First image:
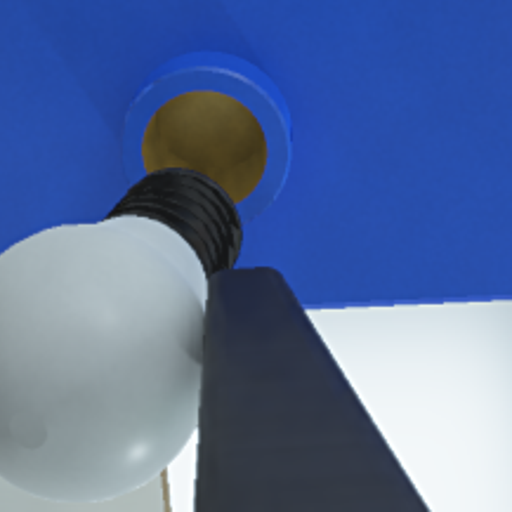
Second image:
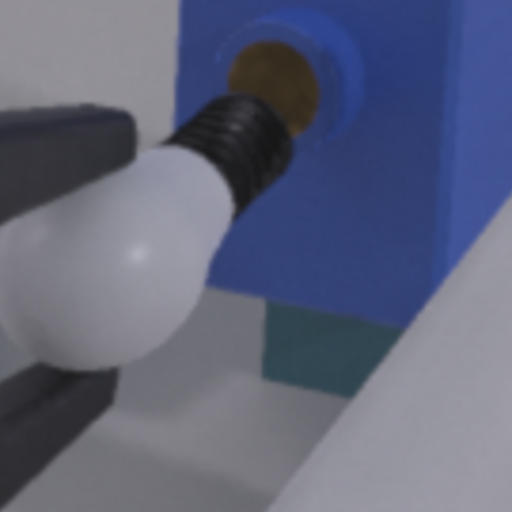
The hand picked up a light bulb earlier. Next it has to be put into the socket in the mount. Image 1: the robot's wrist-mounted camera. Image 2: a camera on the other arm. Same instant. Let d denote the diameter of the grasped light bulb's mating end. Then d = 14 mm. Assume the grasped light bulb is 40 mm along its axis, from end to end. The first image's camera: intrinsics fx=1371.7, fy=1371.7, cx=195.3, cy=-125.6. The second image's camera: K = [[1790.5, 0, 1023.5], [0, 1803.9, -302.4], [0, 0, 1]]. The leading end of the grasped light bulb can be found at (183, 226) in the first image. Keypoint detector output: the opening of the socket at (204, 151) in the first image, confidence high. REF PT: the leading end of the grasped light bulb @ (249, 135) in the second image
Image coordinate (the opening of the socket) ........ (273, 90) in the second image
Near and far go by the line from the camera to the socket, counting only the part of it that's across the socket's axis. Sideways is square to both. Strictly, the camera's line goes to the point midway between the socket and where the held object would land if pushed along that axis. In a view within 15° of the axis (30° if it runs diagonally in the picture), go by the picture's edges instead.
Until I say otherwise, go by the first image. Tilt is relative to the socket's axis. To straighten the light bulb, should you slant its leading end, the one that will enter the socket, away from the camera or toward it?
away
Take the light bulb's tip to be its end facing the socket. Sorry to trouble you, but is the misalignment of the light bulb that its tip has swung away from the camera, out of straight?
No
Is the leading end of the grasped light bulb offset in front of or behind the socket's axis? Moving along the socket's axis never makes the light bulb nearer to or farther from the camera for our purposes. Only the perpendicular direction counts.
behind
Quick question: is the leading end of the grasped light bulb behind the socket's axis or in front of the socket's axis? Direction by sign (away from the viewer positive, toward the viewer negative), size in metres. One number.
0.0046
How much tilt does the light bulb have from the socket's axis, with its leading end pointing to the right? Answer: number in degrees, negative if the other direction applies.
12
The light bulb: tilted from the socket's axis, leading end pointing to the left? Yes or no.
no
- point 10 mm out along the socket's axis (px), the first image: (197, 182)
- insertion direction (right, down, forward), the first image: [0.08, -0.14, 0.99]
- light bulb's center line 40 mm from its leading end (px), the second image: (34, 327)
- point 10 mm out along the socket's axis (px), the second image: (228, 113)
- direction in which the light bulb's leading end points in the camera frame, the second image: [0.21, -0.31, 0.93]
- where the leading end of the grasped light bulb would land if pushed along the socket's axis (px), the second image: (300, 108)
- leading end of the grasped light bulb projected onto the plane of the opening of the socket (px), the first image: (191, 188)
